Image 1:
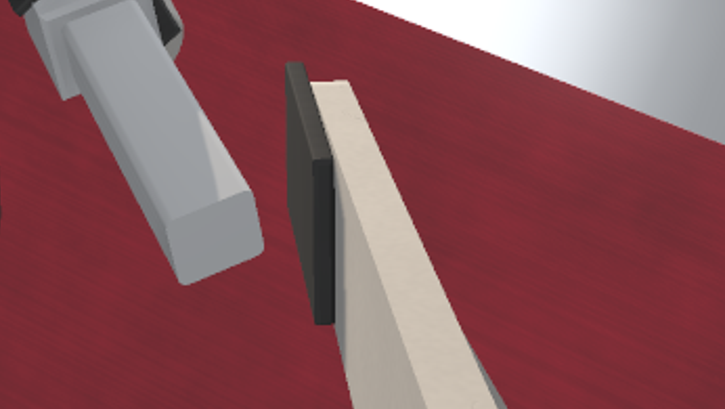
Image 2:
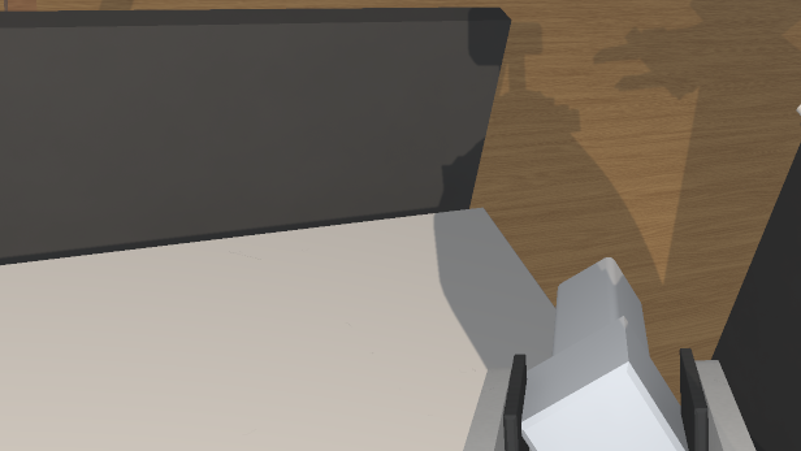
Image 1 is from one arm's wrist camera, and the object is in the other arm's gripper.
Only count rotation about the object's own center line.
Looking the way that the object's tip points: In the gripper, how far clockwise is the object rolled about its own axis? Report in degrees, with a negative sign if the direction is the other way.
-29
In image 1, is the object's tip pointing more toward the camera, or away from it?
Toward
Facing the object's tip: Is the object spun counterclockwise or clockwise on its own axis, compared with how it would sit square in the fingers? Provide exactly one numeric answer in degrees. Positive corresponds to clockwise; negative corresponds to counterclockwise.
29
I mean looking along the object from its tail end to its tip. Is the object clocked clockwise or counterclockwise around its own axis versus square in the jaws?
Counterclockwise
